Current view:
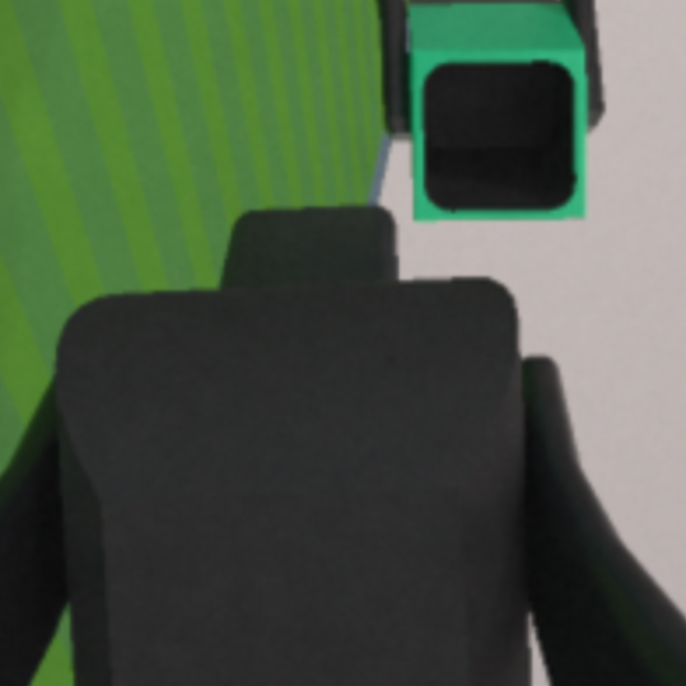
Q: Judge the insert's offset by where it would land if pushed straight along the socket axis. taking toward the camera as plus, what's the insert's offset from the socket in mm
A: -4 mm
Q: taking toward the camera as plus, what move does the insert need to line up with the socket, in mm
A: +4 mm
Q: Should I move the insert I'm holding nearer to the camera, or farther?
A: I should move it nearer.
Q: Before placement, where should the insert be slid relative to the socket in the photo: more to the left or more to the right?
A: It should be slid more to the right.
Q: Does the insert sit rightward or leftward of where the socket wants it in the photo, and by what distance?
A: Leftward, 24 mm
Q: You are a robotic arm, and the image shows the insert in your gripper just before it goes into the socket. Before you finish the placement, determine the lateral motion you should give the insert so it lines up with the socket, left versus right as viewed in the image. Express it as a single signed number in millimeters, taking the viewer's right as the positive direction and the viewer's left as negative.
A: +24 mm
